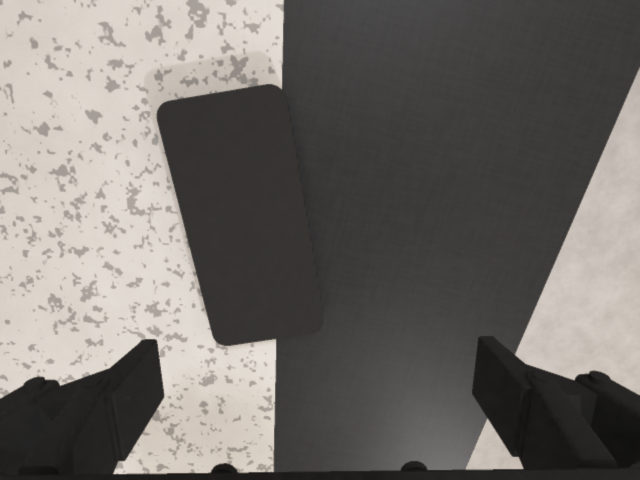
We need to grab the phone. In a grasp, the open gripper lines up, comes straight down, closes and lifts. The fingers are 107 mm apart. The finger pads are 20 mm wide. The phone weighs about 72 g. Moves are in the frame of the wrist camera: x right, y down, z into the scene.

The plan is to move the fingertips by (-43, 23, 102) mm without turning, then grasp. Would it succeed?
No.
